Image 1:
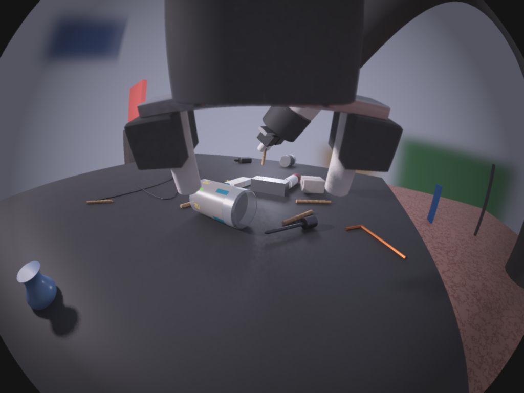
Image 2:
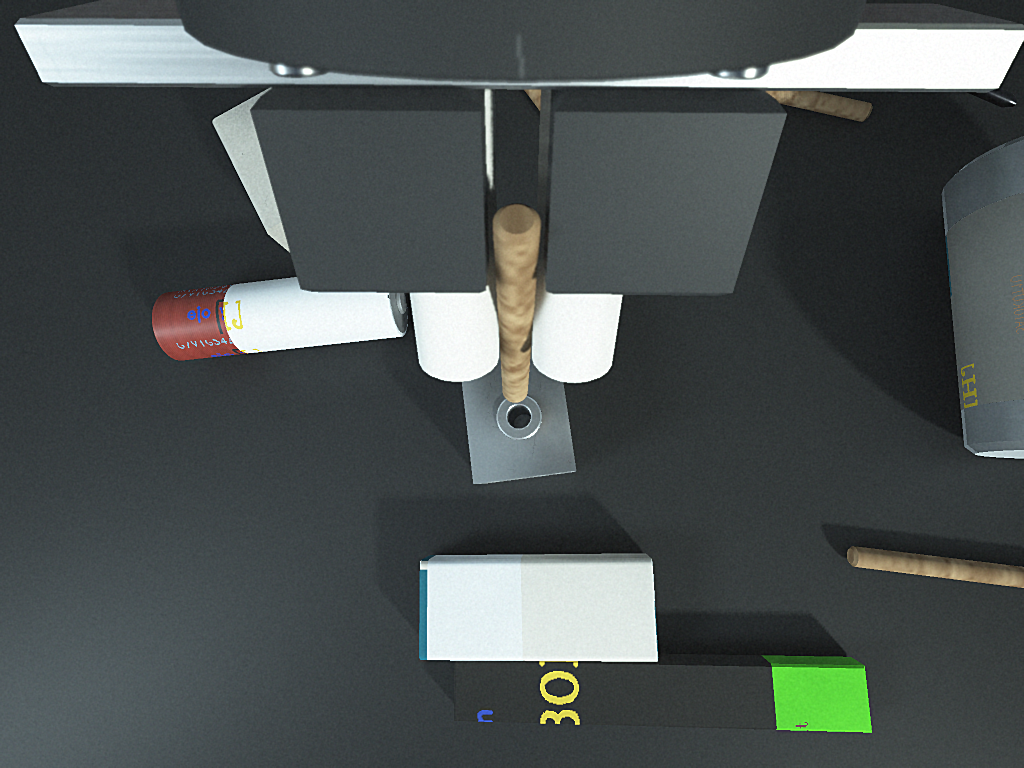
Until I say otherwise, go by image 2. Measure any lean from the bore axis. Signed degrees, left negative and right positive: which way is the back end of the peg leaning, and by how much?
+5°
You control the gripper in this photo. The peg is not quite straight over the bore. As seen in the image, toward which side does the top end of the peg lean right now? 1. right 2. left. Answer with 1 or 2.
1
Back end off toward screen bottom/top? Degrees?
Toward screen top, 9°
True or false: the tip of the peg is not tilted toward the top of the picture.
True
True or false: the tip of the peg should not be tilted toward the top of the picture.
False
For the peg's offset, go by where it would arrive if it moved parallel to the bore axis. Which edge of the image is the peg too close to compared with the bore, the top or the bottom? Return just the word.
top
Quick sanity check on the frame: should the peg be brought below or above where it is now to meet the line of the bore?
Below
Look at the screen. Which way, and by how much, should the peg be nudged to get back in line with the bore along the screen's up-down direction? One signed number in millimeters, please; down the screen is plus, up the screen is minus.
+2.5 mm
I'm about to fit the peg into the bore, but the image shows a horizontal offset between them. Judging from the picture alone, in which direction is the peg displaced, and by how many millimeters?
Right, 1.0 mm.
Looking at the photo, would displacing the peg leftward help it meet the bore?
Yes
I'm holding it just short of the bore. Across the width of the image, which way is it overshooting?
To the right.
